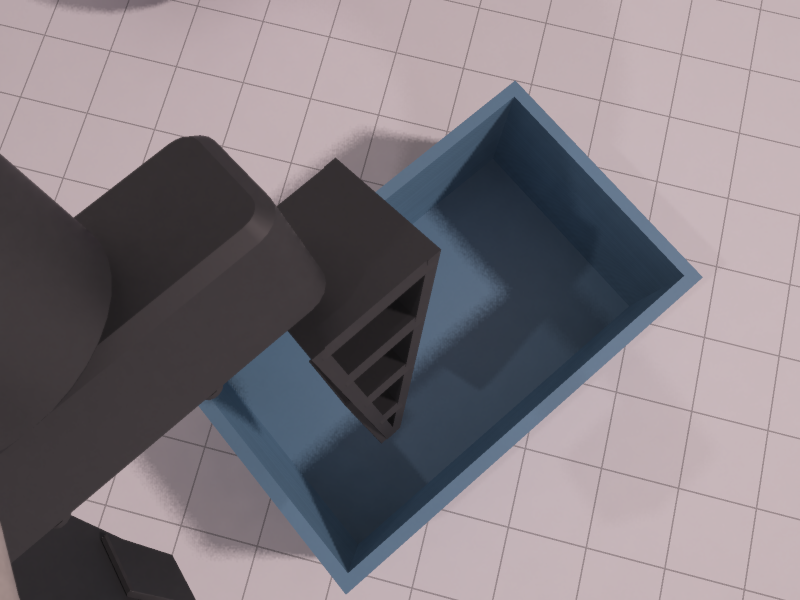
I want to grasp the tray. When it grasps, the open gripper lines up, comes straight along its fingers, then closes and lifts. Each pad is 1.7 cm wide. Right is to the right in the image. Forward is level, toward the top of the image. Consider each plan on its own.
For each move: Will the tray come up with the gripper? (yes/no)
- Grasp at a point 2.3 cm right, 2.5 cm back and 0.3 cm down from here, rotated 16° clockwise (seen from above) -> no
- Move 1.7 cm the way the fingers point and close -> yes
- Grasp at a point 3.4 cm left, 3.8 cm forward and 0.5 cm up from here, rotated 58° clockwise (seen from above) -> no
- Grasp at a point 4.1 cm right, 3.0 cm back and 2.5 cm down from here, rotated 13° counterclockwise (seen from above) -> no
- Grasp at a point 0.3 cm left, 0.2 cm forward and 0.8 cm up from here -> no
